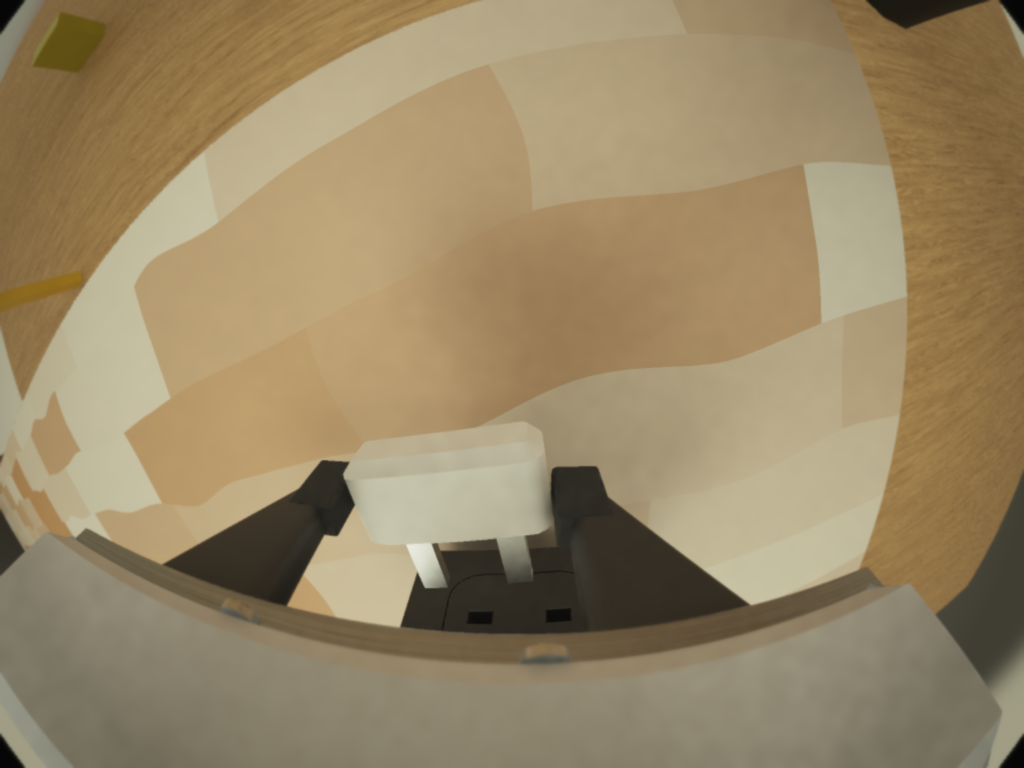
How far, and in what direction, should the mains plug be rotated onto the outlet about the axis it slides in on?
2 degrees clockwise
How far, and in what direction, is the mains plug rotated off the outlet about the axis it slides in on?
2 degrees counterclockwise
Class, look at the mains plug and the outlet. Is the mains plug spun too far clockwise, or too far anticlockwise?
anticlockwise
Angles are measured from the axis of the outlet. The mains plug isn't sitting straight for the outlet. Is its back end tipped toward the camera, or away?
Away
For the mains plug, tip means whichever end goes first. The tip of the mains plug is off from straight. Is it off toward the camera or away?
toward
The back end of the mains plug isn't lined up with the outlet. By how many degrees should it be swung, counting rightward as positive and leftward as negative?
+3°
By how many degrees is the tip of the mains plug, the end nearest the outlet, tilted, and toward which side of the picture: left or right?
3° to the right
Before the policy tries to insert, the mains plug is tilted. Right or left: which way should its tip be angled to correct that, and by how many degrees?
Left, 3 degrees
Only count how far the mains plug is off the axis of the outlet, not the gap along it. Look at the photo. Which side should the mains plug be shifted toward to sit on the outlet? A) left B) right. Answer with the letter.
B
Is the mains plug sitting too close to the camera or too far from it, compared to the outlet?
Too far
